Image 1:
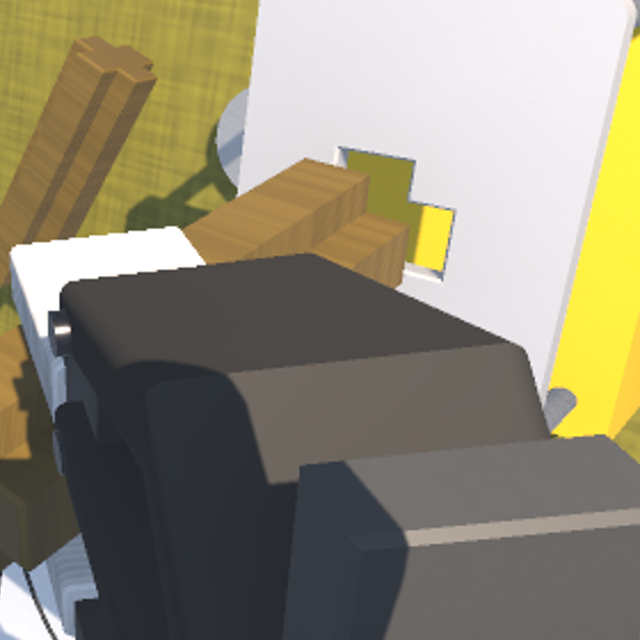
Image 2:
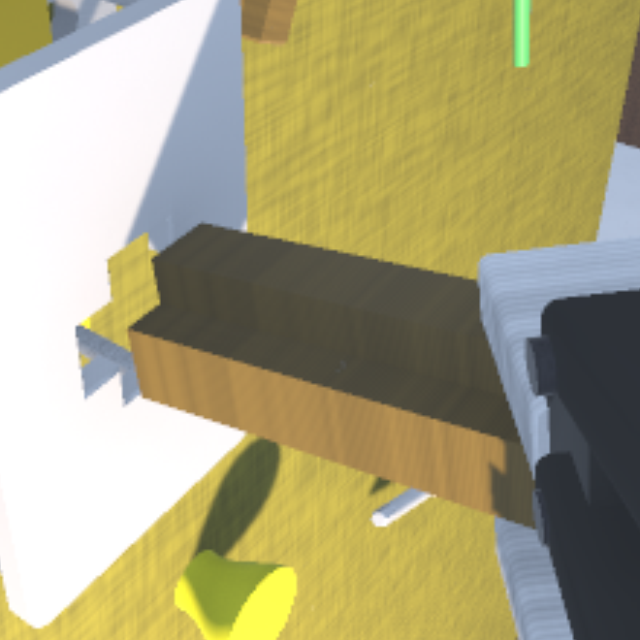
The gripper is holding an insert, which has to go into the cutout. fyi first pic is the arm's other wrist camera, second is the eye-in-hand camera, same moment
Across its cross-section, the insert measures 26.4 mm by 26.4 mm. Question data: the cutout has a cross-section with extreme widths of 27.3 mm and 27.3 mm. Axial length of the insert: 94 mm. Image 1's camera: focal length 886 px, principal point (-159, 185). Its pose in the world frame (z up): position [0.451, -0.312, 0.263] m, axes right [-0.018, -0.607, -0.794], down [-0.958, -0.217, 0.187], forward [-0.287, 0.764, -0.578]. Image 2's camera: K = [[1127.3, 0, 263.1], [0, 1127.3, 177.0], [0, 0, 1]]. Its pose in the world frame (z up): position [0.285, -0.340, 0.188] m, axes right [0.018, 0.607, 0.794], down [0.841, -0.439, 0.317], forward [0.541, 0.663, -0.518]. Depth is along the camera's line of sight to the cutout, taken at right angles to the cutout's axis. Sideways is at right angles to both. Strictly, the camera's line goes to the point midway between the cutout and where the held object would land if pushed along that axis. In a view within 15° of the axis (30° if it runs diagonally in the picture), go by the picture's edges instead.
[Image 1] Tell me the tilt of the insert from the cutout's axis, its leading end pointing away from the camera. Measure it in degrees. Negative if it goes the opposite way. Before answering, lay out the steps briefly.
If it were straight, the insert would be seen about 28° from end-on
It's seen about 37° from end-on
Its rear end leans 37 - 28 = 9° away from the camera, so its leading end points towards the camera
Answer: -9

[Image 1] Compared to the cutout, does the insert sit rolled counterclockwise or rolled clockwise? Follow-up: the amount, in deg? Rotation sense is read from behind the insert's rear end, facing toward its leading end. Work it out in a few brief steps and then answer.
Across its leading end, its midline runs from (269, 209) to (403, 251)
Matched to the cutout, that would run from (269, 212) to (403, 248)
So it's rolled about 2° clockwise
Answer: clockwise, 2°

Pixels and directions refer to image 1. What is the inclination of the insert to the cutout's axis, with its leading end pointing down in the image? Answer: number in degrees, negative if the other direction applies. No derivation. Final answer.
-6

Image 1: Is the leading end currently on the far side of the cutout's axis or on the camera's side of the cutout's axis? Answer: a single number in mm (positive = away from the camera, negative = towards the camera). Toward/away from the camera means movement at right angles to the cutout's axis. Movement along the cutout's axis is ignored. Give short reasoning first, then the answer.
Image 1: leading end at (332, 229), cutout at (362, 226)
Image 2: leading end at (187, 316), cutout at (147, 312)
Let g be the gap along the axis, d the offset away from image 1's camera, and s the offset downward in image 1
s ≈ -1.9 mm
In image 1 it looks 4.5 mm out along the axis: 0.45 g + 0.89 d + 0.01 s = 4.5
In image 2 it looks 5.6 mm out along the axis: 0.83 g - 0.56 s = 5.6
Solving: g = 5.5 mm, d = 2.3 mm
Answer: 2.3

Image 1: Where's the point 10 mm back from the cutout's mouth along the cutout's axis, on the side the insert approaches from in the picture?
(337, 238)

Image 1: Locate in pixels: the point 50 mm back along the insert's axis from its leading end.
(160, 344)

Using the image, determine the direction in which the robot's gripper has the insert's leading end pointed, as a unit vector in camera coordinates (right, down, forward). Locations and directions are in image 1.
[0.81, -0.34, 0.48]

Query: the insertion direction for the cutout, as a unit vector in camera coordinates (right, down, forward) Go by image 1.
[0.79, -0.19, 0.58]

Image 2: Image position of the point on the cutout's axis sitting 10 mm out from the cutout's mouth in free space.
(197, 338)

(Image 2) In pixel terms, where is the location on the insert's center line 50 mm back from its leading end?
(495, 400)

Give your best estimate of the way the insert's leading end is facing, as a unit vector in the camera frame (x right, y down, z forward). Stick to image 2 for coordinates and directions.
[-0.81, -0.14, 0.57]

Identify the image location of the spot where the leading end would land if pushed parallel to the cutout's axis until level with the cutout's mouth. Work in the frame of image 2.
(160, 302)

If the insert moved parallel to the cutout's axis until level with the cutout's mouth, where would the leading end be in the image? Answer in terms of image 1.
(346, 222)

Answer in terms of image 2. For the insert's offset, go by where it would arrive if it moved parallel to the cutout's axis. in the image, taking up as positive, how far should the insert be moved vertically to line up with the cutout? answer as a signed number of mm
-2.2 mm

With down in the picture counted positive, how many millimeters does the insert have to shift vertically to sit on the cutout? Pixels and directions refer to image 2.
2.2 mm

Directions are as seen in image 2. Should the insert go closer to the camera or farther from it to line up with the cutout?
Closer
